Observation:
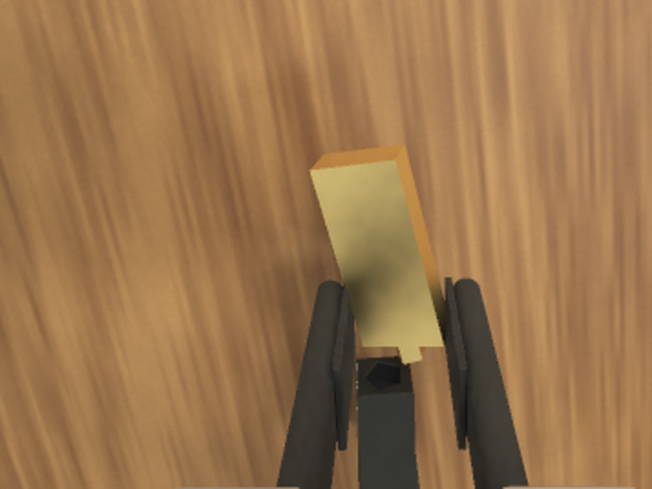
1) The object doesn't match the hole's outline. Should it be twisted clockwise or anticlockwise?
anticlockwise

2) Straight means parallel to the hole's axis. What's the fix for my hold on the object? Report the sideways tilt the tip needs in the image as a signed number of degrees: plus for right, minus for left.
-12°

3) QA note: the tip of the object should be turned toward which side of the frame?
Left

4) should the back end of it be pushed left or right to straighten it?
right

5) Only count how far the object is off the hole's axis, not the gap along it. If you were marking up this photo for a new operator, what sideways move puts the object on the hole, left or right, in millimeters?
Left, 6.3 mm

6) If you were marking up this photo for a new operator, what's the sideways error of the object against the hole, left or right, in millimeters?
Right, 6.3 mm

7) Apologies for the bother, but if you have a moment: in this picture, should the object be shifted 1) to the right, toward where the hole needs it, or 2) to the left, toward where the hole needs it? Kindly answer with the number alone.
2
